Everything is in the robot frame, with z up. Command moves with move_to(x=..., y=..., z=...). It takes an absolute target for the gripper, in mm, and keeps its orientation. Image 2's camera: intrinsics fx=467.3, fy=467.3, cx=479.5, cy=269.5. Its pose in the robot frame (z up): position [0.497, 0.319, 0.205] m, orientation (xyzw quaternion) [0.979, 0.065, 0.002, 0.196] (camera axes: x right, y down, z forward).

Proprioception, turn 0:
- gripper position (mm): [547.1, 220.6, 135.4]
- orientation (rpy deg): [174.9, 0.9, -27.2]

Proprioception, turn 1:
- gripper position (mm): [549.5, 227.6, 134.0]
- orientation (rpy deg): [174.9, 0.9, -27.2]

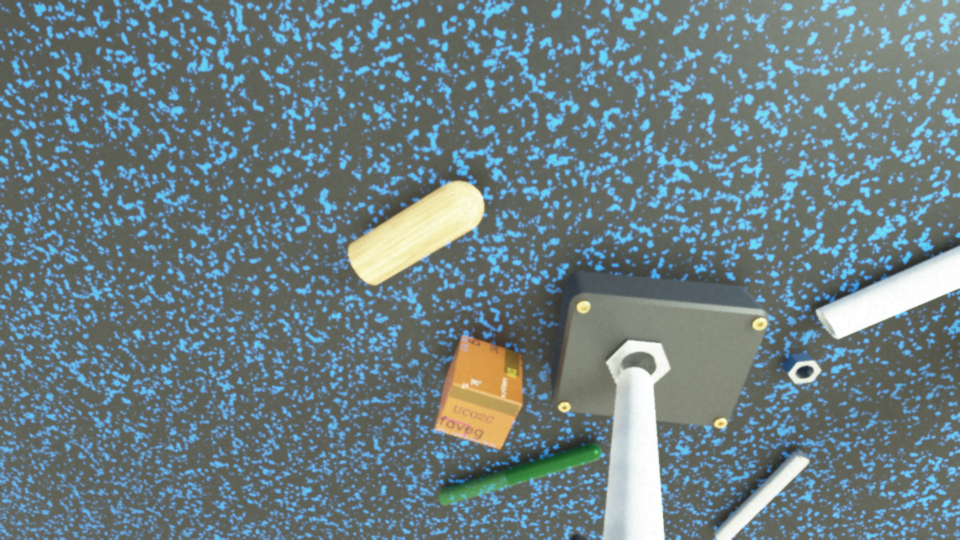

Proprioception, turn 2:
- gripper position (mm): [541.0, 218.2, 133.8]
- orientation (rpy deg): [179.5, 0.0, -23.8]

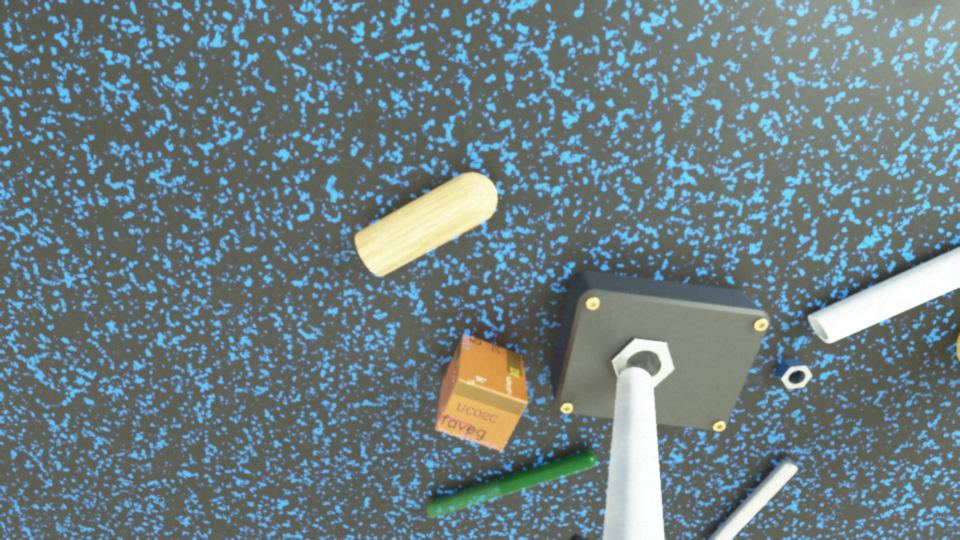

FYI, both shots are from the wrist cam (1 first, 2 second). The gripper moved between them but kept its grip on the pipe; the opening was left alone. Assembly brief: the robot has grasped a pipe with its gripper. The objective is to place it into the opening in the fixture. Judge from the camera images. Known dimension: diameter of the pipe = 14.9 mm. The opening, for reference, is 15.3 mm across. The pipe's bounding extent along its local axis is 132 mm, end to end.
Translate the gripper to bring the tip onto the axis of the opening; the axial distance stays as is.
move_to(x=544.2, y=225.6, z=133.8)

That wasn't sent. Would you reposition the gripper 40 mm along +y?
move_to(x=541.0, y=258.2, z=133.8)
